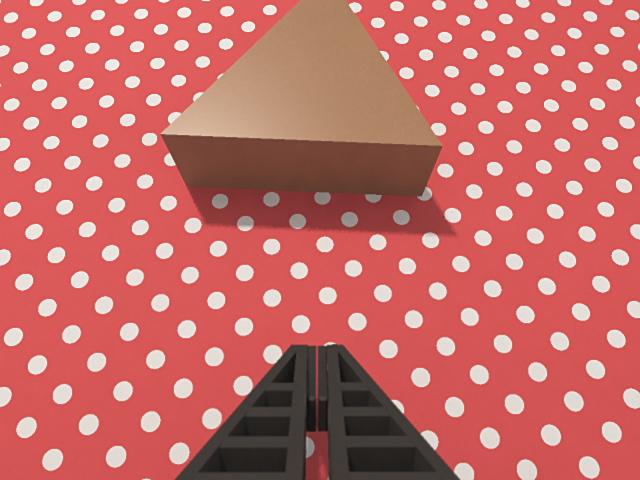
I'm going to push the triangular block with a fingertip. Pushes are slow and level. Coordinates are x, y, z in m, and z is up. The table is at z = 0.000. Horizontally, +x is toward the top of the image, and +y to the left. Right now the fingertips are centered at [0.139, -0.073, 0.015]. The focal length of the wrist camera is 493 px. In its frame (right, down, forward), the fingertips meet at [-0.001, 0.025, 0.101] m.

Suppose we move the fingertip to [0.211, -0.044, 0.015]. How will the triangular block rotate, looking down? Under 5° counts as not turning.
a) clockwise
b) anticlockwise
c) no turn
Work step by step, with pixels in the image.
The push goes from [317, 359] to [208, 77].
In the image, it goes mostly up.
The center of mass is at [311, 110]. Projected to the push's height, it's at [311, 104].
The push's line passes left of the center of mass.
Pushing up, left of the center of mass, turns it clockwise.
Answer: a
